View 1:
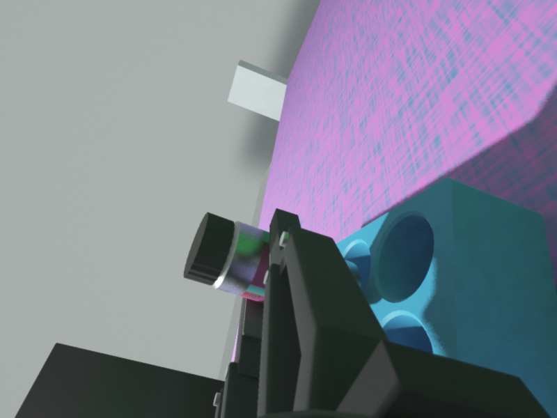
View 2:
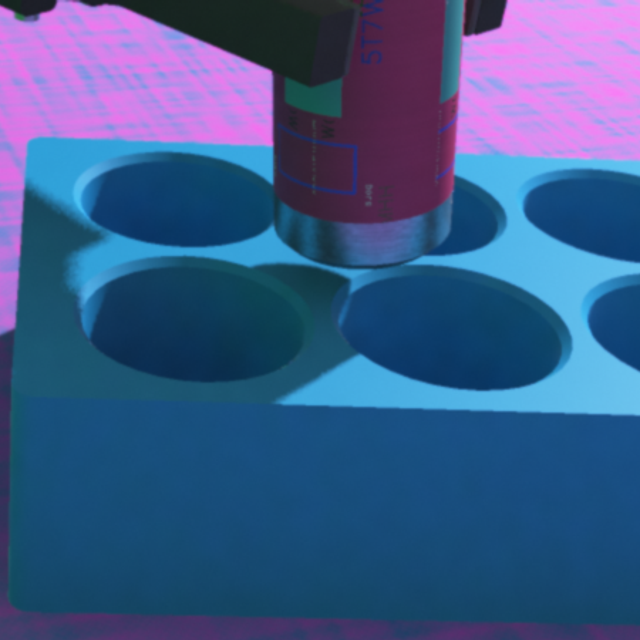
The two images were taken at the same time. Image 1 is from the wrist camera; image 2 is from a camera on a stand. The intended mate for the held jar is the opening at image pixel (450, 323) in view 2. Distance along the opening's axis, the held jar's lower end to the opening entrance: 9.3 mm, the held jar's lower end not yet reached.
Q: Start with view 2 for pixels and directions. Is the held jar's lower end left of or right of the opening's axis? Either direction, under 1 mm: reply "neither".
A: left
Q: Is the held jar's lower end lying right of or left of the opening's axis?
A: left
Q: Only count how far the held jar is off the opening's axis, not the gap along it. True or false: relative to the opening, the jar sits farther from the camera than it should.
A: True
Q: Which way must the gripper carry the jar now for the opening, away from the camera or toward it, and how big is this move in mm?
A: Toward the camera, 10.3 mm.
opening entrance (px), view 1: (350, 274)
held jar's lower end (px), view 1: (344, 292)
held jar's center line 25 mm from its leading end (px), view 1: (301, 278)
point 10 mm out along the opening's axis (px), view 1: (334, 269)
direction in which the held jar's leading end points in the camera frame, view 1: [0.89, 0.35, 0.29]
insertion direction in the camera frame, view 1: [0.93, 0.31, 0.18]
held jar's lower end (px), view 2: (361, 232)
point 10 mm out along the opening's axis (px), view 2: (461, 273)
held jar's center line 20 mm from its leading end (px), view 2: (363, 129)
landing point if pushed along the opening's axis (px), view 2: (353, 277)
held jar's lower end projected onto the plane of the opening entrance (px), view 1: (361, 297)
